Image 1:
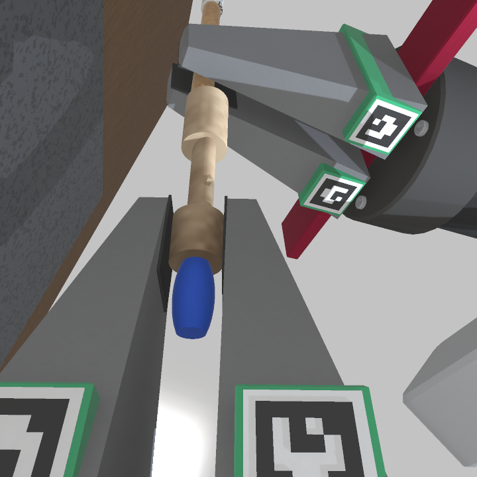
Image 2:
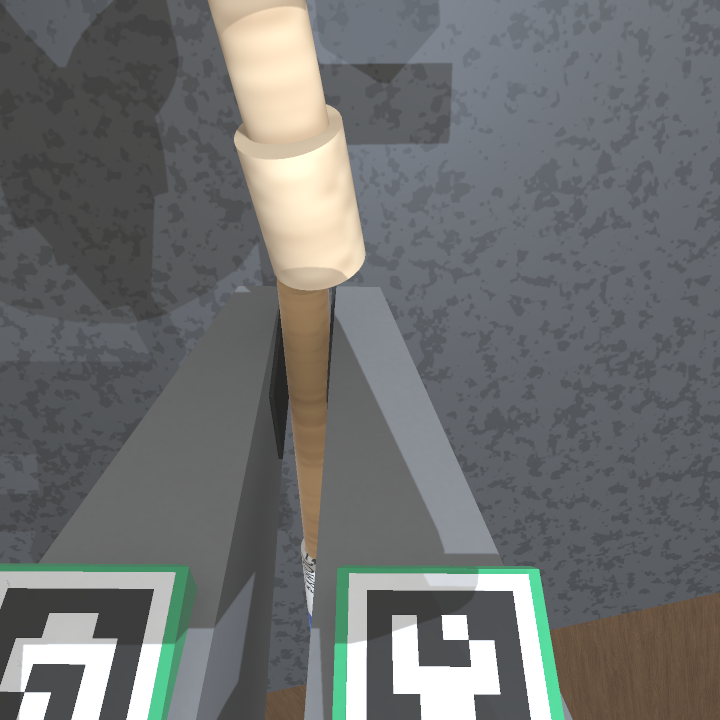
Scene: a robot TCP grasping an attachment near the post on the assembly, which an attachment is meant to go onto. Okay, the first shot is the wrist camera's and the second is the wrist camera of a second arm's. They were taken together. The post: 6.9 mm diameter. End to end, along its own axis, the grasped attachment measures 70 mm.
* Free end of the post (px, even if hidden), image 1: [201, 100]
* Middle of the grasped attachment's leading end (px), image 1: [207, 102]
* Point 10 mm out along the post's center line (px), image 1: [199, 119]
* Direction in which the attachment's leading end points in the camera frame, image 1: [0.00, -0.82, 0.57]
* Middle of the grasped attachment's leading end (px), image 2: [319, 260]
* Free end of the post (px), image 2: [302, 279]
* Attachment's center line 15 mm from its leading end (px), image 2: [294, 158]
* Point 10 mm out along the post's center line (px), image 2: [297, 215]
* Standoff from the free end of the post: 4.0 mm
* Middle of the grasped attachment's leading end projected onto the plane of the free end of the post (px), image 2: [320, 284]
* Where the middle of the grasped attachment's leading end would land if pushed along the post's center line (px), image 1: [208, 95]
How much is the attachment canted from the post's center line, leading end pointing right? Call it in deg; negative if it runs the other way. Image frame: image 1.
-1
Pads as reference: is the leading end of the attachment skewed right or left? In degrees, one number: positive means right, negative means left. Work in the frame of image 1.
0
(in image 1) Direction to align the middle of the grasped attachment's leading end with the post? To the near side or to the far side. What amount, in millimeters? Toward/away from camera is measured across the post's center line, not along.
2.1 mm to the far side
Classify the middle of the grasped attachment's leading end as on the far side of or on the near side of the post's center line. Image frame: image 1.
Near side
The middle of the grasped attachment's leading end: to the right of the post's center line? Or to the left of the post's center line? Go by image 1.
Right
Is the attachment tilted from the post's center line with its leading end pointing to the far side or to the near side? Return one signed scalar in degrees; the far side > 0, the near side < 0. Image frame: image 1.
-9
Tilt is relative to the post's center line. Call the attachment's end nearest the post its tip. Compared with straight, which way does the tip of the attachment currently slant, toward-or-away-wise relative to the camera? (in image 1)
Toward the camera
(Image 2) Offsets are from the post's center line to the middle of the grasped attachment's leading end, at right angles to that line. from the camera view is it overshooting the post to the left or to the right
to the right
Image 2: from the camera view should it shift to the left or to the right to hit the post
to the left
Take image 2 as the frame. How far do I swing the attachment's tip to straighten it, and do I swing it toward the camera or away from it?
2°, toward the camera
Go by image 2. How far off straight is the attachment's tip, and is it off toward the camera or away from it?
2°, away from the camera
